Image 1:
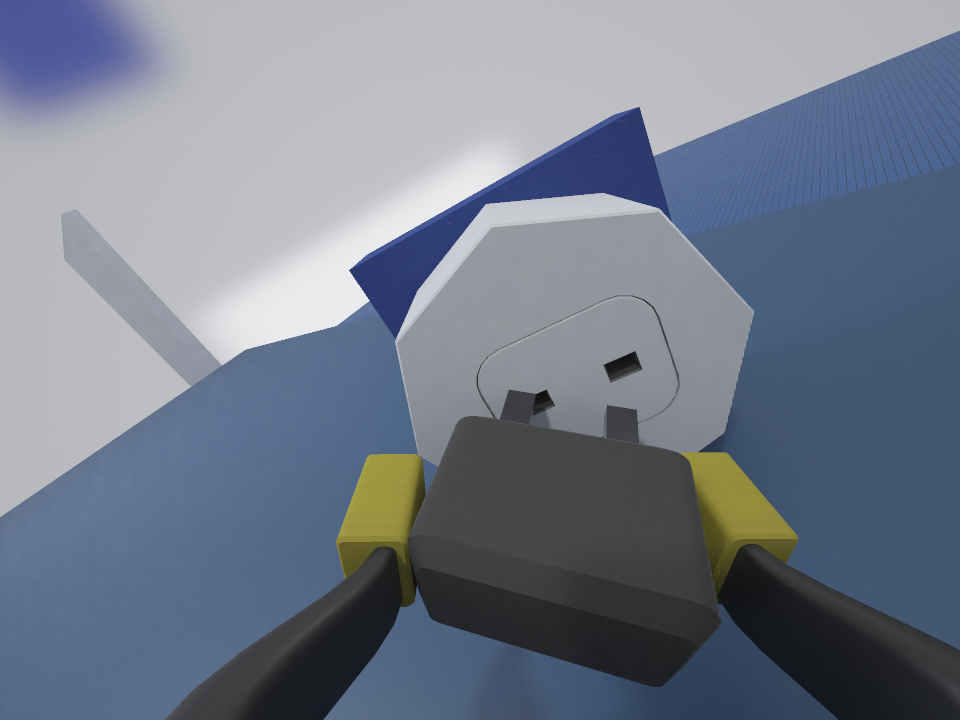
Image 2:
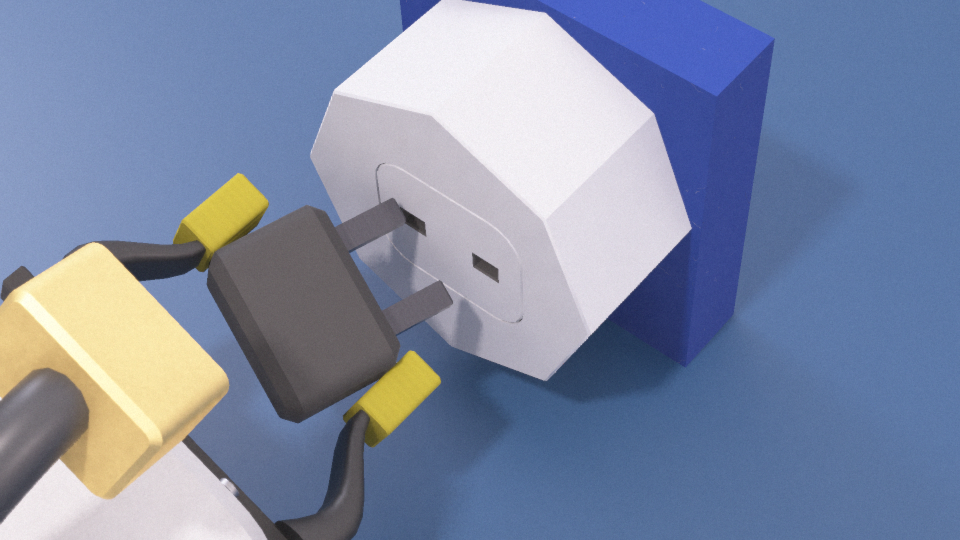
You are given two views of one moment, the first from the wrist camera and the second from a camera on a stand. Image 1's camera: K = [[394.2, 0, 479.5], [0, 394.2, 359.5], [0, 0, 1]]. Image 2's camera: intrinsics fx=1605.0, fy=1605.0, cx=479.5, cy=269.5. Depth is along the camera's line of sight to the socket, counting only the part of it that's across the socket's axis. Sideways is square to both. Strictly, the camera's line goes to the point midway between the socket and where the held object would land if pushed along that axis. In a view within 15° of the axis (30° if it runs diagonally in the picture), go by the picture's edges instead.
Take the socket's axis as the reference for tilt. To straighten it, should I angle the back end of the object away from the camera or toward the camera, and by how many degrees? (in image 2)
Toward the camera, 11 degrees

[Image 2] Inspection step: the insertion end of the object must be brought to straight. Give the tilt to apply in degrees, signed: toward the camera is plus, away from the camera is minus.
-11°

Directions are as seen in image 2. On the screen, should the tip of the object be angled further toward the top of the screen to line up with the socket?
Yes

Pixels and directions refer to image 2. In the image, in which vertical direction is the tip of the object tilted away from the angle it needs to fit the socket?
Down

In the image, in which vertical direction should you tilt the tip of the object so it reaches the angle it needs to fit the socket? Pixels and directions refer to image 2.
Up

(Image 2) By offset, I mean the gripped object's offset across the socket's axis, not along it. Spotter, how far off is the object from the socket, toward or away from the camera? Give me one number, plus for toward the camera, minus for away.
-1.8 mm

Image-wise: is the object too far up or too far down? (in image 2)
Too far up
